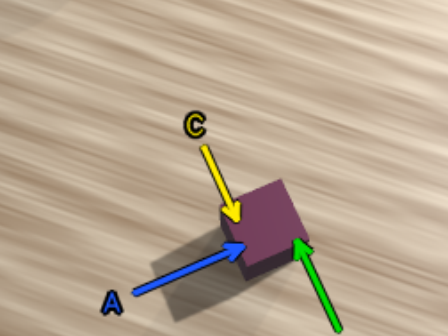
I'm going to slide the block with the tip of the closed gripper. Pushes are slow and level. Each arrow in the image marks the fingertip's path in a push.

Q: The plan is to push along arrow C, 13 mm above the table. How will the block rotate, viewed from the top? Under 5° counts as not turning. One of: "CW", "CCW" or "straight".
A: CCW
